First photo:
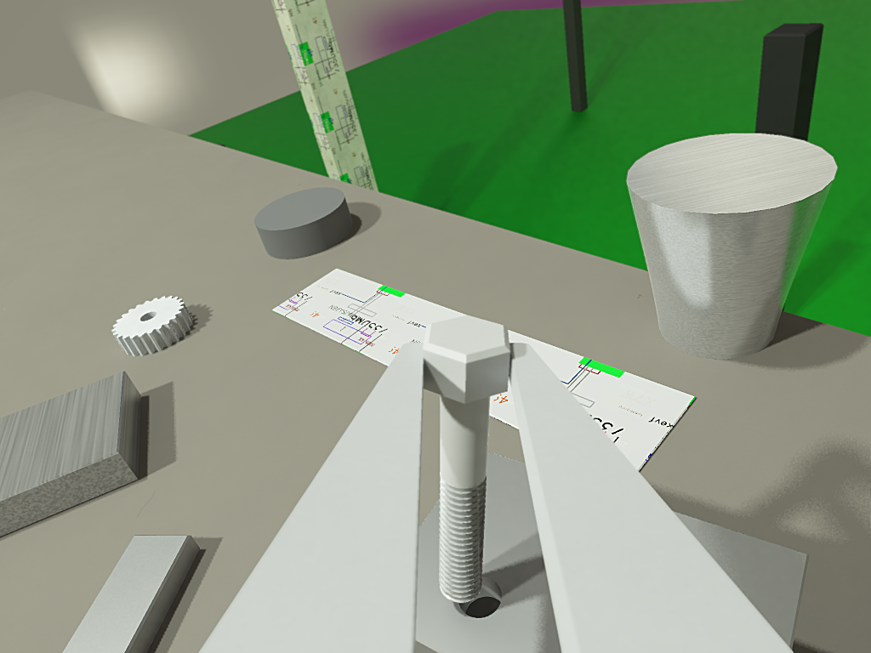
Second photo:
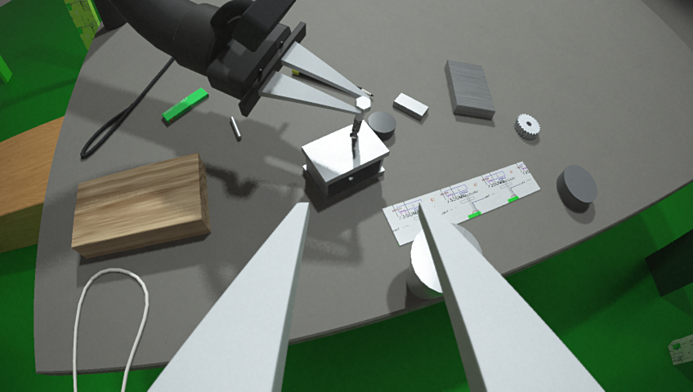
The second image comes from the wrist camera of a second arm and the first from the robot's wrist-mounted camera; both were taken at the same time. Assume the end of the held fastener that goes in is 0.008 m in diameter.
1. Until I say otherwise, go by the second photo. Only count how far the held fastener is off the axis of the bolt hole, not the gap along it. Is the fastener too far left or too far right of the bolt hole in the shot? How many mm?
Right, 1.2 mm

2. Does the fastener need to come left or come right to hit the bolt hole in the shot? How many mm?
Left, 1.2 mm

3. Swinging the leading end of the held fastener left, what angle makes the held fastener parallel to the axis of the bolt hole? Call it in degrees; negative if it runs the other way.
-4.0

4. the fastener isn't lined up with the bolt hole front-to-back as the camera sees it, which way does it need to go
forward, toward the camera

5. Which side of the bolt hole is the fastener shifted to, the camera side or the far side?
The far side, 2.8 mm.

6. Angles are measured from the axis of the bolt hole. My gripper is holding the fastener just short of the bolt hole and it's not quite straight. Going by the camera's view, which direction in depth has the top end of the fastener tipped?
Toward the camera

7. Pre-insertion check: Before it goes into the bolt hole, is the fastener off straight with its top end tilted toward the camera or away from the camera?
Its top end is tilted 13.9° toward the camera.

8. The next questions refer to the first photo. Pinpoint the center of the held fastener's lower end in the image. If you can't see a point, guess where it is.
[460, 585]

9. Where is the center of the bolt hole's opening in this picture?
[479, 596]

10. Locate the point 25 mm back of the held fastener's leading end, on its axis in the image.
[463, 481]

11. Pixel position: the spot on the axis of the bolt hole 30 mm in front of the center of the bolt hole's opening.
[449, 494]

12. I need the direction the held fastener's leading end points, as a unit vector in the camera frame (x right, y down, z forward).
[0.00, 0.89, 0.45]

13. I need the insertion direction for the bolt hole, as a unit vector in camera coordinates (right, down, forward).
[0.21, 0.80, 0.57]

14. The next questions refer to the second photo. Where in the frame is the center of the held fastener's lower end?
[355, 130]

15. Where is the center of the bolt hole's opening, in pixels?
[353, 135]

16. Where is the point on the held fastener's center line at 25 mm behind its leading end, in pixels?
[358, 118]

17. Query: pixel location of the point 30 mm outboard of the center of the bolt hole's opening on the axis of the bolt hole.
[356, 113]

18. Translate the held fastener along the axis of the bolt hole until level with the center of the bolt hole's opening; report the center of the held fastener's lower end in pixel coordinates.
[355, 133]

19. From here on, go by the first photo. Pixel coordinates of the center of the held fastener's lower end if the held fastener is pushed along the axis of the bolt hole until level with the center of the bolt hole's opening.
[464, 597]
